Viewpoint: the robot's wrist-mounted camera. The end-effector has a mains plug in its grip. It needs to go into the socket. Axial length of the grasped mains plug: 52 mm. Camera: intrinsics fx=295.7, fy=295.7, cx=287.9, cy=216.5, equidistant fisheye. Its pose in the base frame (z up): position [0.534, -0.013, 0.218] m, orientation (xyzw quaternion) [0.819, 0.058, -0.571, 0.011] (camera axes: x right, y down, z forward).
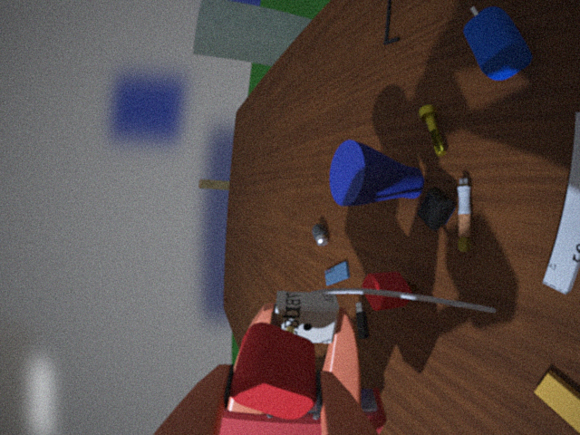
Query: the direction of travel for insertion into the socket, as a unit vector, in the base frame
[-0.93, 0.17, -0.33]
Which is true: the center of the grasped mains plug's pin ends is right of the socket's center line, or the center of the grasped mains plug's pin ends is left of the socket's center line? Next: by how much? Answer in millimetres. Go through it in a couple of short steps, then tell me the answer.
Leading end at (280, 325), socket at (297, 326)
Gap along the axis ≈ 0.7 mm
Pushed straight in, it lands at (280, 324)
Its miss has a component of 16.4 px left
Scale that way ≈ 1.81 px/mm
Offset = 16.4 / 1.81 = 9.1 mm
Answer: left, 9.1 mm
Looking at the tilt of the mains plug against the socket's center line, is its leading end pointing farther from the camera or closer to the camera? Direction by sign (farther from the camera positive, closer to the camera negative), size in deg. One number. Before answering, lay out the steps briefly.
If it were straight, the mains plug would be seen about 36° from end-on
It's seen about 40° from end-on
Its rear end leans 40 - 36 = 4° farther from the camera, so its leading end points closer to the camera
Answer: -4
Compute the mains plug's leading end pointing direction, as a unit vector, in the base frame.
[-0.90, 0.25, -0.35]
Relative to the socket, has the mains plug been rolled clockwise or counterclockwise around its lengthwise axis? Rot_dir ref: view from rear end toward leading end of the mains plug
clockwise
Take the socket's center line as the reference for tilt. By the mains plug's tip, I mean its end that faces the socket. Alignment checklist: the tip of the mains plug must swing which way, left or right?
left
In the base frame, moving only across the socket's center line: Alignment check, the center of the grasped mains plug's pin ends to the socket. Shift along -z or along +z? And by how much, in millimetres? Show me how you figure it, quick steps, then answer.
Move right ≈ 9.0 mm, along [0.35, 0.07, -0.93]
Move farther from the camera ≈ 1.6 mm, along [-0.14, -0.98, -0.13]
z: 9.0 × -0.93 + 1.6 × -0.13 = -8.6 mm
Answer: -z, 8.6 mm
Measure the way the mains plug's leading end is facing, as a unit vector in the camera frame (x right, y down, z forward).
[0.05, -0.33, 0.94]
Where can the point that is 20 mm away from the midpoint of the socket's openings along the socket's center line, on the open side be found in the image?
(297, 349)
